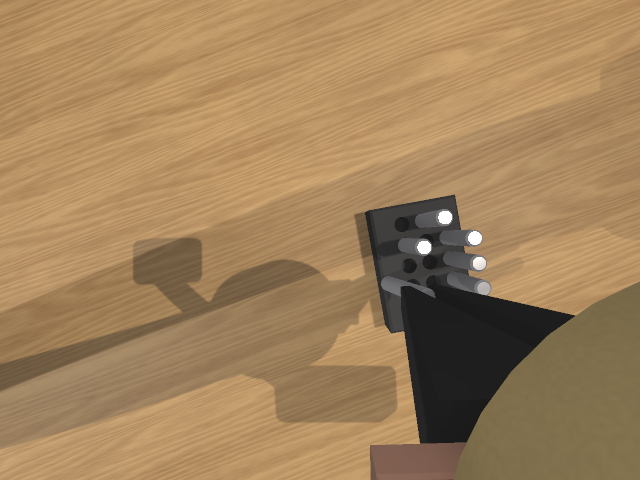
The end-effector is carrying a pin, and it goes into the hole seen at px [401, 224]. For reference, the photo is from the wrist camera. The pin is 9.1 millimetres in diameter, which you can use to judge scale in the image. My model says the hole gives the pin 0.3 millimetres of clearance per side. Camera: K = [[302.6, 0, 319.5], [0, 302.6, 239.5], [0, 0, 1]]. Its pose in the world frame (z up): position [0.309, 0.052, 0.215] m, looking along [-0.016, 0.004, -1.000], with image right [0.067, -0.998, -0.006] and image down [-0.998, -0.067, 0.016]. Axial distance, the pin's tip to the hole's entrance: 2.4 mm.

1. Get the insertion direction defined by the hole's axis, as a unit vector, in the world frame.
[0.00, 0.00, -1.00]
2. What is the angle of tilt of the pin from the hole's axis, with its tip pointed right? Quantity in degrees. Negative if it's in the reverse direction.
-11.9
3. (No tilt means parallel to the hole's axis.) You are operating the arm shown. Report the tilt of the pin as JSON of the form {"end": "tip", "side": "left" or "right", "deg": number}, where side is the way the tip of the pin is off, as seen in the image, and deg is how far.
{"end": "tip", "side": "left", "deg": 11.9}
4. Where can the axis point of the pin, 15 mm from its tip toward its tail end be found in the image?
(397, 287)
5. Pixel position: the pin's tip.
(387, 283)
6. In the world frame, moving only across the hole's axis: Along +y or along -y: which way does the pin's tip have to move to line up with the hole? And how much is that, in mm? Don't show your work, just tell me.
-y, 7 mm
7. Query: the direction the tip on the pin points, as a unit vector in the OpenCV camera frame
[-0.20, -0.01, 0.98]
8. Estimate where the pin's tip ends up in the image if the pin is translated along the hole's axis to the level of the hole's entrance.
(386, 282)
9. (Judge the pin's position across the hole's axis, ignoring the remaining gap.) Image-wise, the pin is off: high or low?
Low
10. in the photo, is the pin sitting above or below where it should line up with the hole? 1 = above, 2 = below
2
